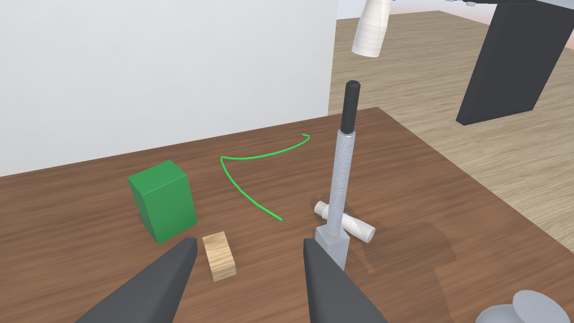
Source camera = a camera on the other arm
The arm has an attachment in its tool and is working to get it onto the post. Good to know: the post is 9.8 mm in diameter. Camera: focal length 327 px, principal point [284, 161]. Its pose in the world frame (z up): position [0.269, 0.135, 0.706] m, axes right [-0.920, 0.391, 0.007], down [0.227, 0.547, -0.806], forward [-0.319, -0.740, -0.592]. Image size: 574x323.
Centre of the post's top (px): [353, 82]

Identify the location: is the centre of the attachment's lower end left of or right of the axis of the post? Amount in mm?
Right, 4.7 mm

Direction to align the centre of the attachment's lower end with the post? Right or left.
Left

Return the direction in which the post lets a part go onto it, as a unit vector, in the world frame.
[0.00, 0.00, -1.00]
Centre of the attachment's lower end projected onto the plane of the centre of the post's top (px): [362, 71]

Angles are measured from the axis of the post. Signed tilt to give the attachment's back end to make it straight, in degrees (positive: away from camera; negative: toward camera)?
-8°

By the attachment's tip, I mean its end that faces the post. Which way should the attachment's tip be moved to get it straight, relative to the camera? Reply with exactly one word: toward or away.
away
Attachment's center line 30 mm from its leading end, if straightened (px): [371, 6]
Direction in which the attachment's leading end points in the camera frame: [-0.15, 0.85, 0.50]
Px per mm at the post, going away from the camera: 0.6
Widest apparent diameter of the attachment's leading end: 28 px
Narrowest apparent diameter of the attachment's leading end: 5 px

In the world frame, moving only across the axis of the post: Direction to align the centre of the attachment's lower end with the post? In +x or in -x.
+x
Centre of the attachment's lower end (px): [364, 53]

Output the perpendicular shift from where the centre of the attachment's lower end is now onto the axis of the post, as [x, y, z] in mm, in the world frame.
[15.8, 13.6, 0.0]

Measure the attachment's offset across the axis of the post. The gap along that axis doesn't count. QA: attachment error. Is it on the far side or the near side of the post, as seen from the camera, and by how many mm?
Far side, 20.3 mm

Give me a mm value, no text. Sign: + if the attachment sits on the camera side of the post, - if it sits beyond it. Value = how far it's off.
-20.3

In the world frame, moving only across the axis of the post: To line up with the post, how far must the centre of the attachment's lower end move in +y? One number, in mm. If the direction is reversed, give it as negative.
13.6
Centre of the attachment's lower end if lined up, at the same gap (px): [356, 63]

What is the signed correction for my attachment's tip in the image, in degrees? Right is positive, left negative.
7°

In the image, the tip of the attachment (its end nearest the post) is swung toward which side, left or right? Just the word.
left

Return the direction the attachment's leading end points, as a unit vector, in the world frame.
[0.17, 0.03, -0.98]
